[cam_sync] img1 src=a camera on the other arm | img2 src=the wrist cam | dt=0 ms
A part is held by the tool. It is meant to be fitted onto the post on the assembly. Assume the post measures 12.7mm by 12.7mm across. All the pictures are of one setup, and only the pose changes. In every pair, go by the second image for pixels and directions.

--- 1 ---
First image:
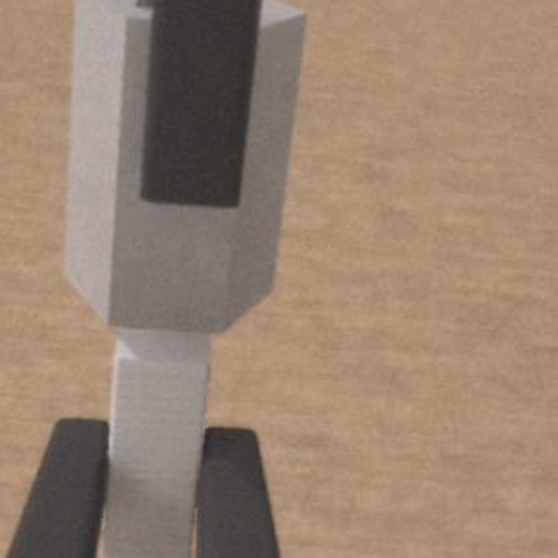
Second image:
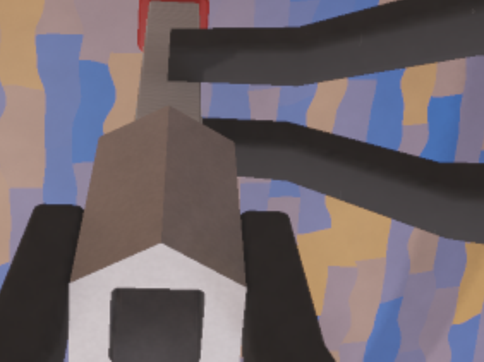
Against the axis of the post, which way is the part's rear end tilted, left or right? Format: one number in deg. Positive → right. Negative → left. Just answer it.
-0.1
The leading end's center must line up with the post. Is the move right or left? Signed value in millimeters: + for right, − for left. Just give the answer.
0.0
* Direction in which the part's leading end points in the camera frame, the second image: [-0.06, -0.32, 0.94]

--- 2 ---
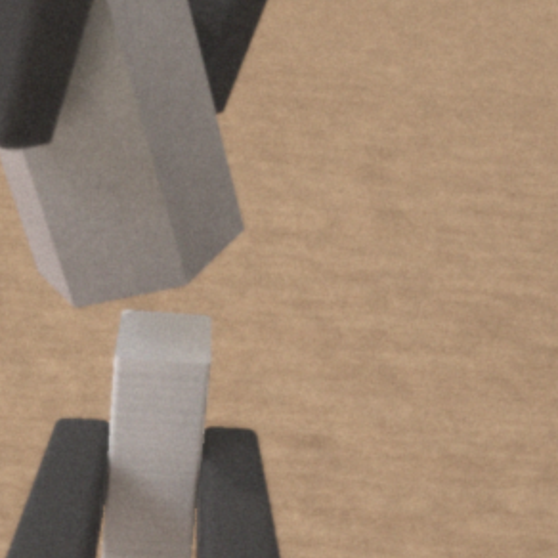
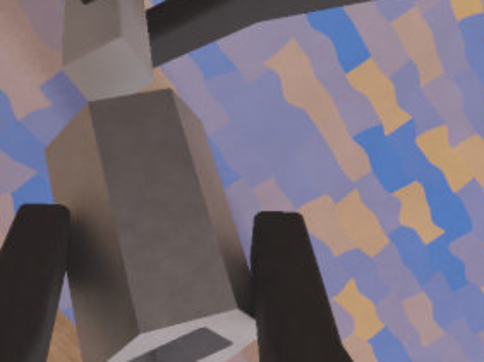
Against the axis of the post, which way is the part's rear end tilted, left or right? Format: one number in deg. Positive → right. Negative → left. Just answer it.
8.8
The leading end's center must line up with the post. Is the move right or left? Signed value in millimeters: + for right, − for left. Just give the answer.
-2.2
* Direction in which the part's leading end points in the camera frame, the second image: [-0.30, -0.71, 0.63]
